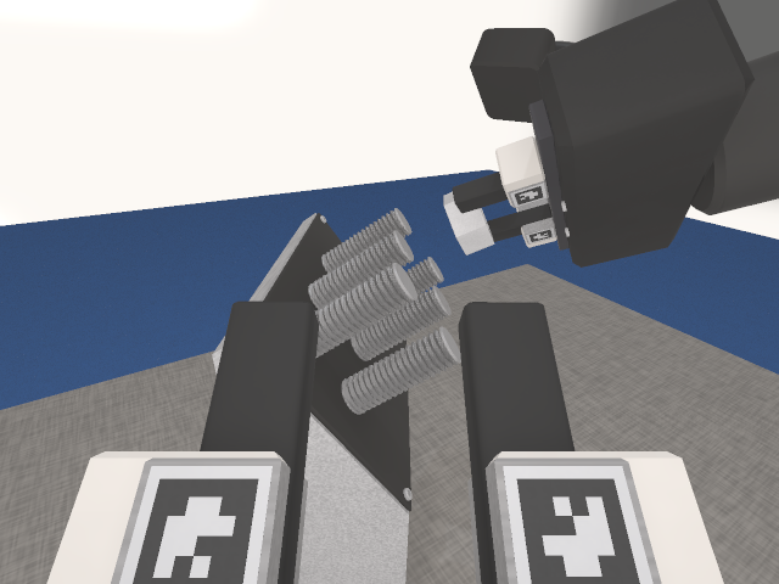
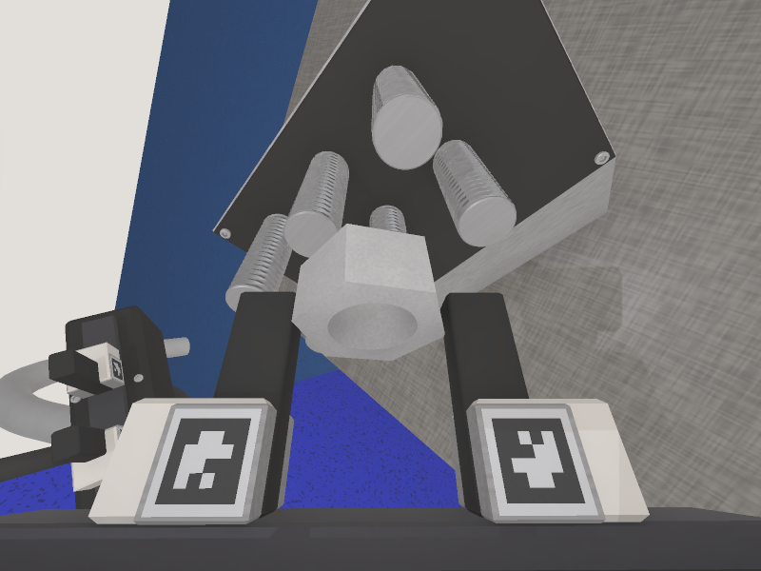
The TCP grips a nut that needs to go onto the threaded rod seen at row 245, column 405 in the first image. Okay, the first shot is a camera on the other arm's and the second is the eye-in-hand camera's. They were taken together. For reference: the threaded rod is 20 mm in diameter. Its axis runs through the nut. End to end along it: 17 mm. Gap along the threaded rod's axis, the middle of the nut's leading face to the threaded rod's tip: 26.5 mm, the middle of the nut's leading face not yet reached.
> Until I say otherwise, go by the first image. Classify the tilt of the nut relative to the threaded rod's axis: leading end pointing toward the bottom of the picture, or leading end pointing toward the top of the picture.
Up

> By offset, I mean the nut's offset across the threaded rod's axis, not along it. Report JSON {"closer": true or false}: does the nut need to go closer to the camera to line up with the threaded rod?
{"closer": true}

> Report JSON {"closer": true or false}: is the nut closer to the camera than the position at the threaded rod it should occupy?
{"closer": false}

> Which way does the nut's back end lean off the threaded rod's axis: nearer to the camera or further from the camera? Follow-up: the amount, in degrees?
3 deg nearer
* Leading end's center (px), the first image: (454, 225)
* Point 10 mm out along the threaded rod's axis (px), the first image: (420, 235)
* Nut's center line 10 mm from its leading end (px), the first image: (471, 218)
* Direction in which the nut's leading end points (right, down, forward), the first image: [-0.89, 0.35, 0.29]
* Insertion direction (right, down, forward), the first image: [-0.83, 0.49, 0.26]
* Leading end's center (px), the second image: (370, 274)
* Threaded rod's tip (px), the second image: (311, 237)
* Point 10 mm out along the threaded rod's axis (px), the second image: (306, 254)
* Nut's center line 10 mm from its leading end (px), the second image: (371, 304)
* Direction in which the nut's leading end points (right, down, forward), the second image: [-0.04, -0.78, 0.63]
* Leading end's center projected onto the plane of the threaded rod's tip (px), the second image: (371, 223)
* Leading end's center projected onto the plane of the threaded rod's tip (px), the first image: (415, 249)
